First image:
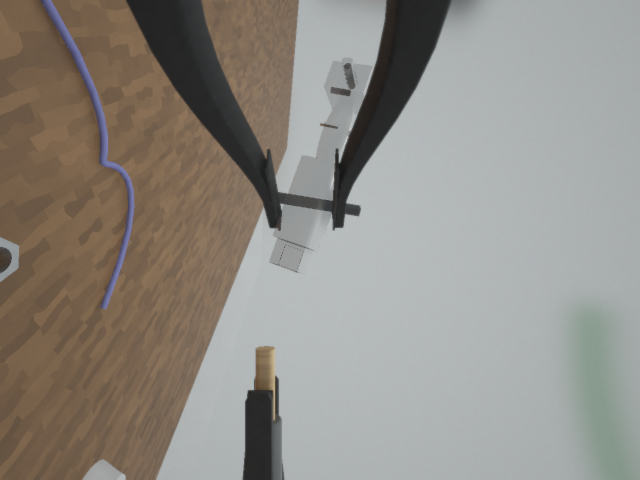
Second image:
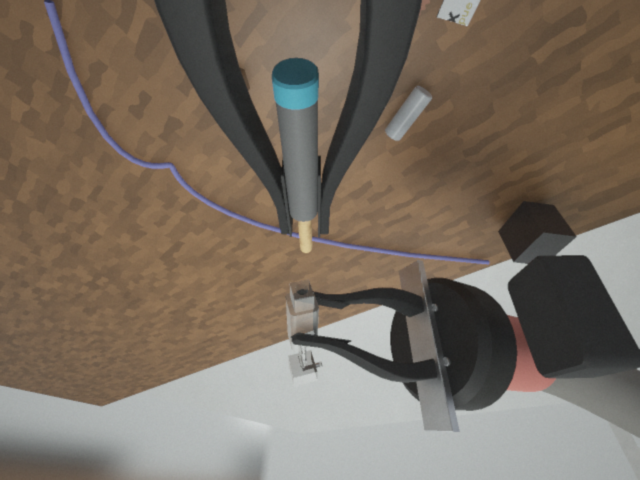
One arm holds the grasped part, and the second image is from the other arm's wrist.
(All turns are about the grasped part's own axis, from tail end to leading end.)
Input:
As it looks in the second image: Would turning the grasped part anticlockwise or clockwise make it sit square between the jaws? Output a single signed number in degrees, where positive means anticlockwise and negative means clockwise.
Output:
-16
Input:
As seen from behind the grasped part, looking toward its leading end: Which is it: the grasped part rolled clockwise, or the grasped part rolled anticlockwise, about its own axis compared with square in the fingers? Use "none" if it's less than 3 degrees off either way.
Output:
Clockwise
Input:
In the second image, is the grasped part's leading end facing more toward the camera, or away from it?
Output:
Toward
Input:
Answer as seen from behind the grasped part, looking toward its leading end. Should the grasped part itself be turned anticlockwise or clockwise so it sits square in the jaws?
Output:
Anticlockwise
